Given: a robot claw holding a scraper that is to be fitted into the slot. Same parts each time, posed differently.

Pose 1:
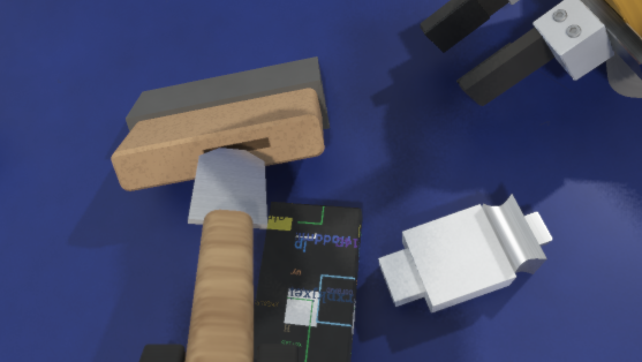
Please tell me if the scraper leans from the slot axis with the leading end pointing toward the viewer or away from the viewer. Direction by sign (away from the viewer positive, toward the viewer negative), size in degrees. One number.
-2.6

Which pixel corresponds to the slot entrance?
(236, 149)

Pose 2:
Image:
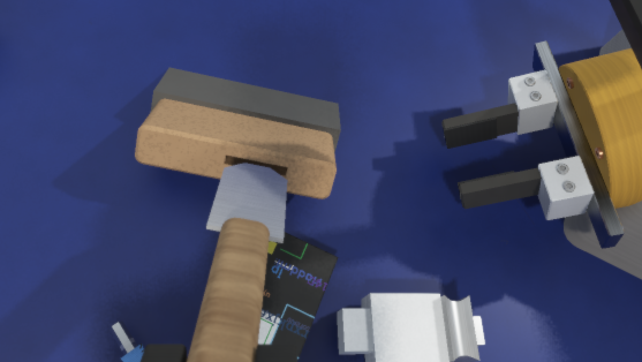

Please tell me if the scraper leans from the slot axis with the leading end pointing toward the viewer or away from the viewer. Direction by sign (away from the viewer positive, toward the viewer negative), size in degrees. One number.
0.0

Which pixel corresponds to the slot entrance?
(256, 166)

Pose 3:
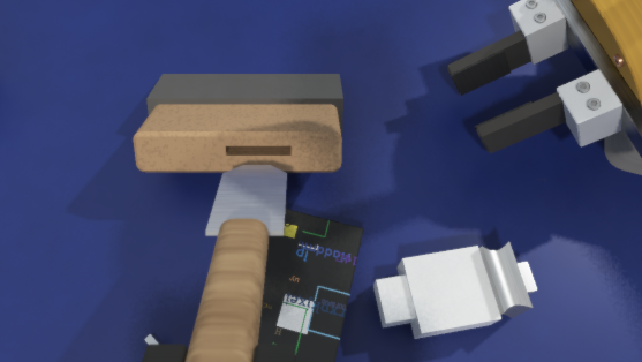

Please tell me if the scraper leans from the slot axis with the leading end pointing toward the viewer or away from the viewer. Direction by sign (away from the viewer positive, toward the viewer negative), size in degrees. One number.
-0.1

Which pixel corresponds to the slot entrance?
(258, 151)
